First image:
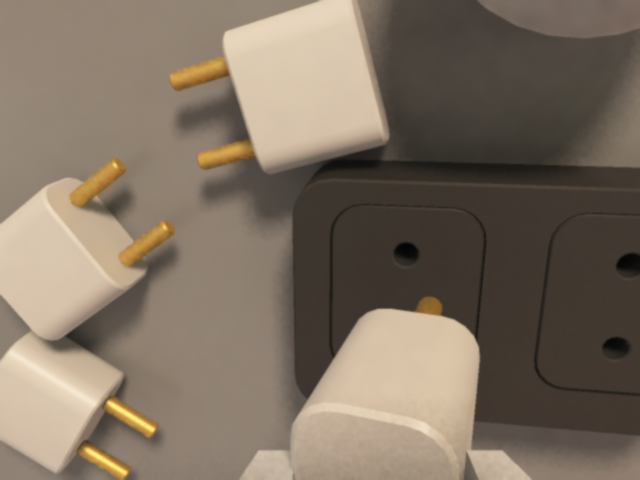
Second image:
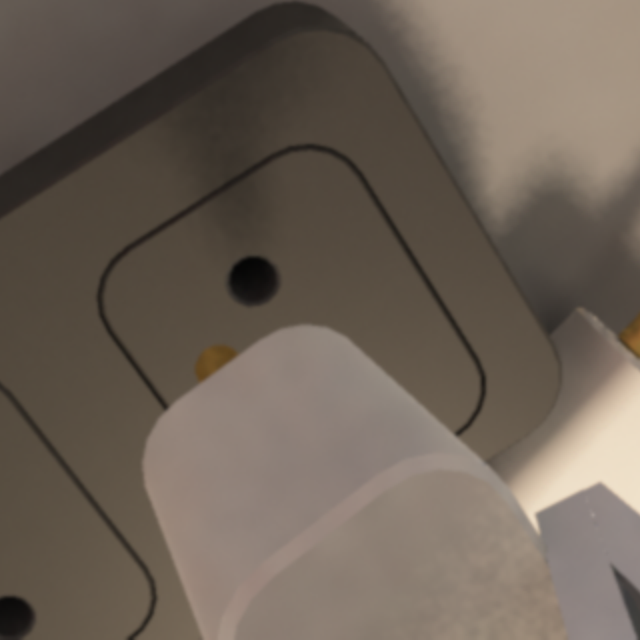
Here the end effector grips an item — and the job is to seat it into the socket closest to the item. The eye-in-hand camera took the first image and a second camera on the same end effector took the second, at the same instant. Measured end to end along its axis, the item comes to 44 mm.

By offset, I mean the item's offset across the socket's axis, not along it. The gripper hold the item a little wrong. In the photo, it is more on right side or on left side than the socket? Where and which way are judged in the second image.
Left side
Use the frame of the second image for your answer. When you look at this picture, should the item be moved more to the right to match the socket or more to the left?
right
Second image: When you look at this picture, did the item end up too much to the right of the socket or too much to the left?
left
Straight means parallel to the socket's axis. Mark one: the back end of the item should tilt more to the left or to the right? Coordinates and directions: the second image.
left
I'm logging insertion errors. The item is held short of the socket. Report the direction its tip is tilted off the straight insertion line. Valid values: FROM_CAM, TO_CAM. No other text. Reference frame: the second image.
FROM_CAM
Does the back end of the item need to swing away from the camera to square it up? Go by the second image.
Yes
